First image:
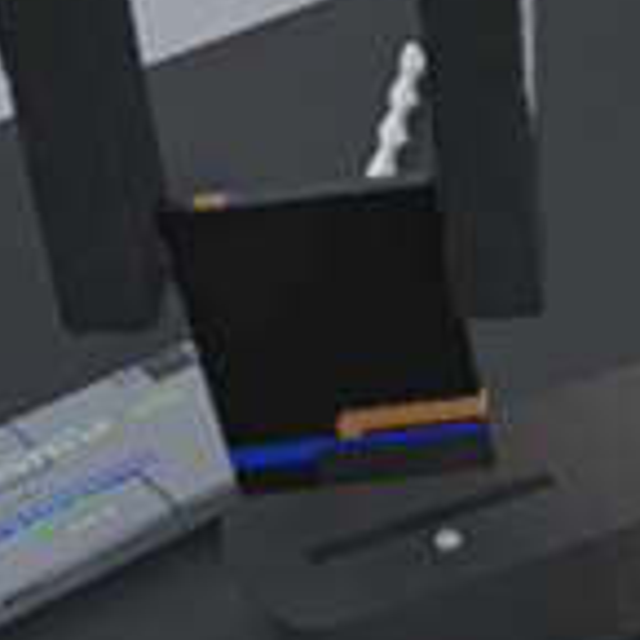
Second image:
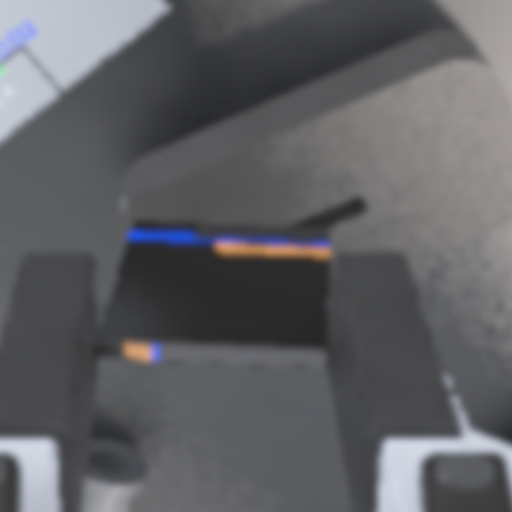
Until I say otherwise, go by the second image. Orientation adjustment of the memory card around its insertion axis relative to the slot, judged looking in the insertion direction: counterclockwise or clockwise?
counterclockwise
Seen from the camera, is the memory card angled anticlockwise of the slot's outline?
No
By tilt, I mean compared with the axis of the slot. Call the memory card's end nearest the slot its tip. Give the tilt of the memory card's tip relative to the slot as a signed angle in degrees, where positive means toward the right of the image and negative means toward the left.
+5.1°
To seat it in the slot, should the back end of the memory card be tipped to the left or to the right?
right
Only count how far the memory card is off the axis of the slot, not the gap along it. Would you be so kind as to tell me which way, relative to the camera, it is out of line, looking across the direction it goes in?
Toward the camera
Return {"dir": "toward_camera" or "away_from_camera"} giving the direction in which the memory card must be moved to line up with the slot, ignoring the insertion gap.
{"dir": "away_from_camera"}
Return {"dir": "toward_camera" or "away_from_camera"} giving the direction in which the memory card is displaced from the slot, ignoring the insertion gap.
{"dir": "toward_camera"}
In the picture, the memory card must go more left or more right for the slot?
More right
